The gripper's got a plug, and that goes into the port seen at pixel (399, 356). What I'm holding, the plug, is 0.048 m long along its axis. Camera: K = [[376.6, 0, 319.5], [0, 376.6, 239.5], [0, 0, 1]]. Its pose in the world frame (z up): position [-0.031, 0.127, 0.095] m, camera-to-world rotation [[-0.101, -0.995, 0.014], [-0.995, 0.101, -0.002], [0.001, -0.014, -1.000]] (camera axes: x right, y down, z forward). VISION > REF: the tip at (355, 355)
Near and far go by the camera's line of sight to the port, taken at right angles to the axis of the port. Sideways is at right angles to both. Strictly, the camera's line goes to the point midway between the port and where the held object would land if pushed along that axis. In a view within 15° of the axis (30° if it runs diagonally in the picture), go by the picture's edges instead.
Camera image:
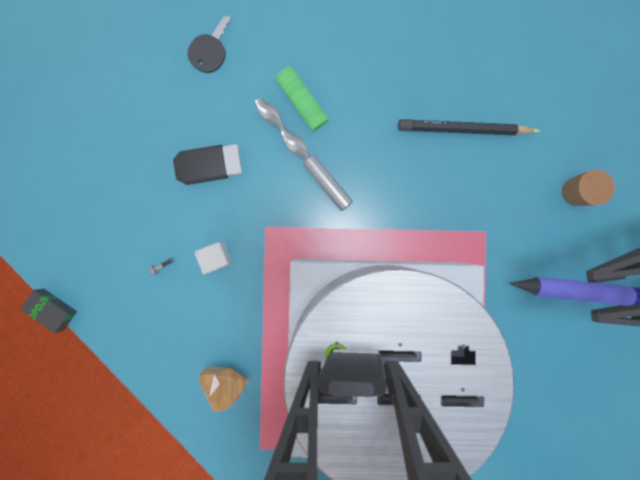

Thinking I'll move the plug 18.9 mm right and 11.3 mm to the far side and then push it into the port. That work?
Not yet. Tilt the plug's tail end 5° right and 6° to the far side, pivoting on its tip. Then make that move, and slide it straight in.
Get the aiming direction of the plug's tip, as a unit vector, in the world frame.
[-0.06, -0.12, -0.99]
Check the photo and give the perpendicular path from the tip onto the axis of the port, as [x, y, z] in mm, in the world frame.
[-3.5, -21.7, 0.0]
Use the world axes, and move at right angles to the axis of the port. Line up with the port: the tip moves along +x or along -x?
-x
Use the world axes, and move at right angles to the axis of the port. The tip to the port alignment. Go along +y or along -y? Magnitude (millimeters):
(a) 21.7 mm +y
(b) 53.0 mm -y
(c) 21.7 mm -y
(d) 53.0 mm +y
c
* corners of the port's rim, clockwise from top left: (377, 349), (422, 350), (421, 362), (377, 361)
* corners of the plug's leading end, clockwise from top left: (333, 349), (377, 350), (378, 362), (333, 360)
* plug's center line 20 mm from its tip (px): (353, 367)
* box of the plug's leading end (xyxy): [333, 349, 378, 362]
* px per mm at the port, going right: 2.1
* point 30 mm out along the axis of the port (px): (415, 377)
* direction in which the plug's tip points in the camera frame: [0.12, 0.06, 0.99]
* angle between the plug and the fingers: 30°
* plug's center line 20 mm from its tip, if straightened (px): (359, 369)
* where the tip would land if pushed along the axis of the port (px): (354, 353)
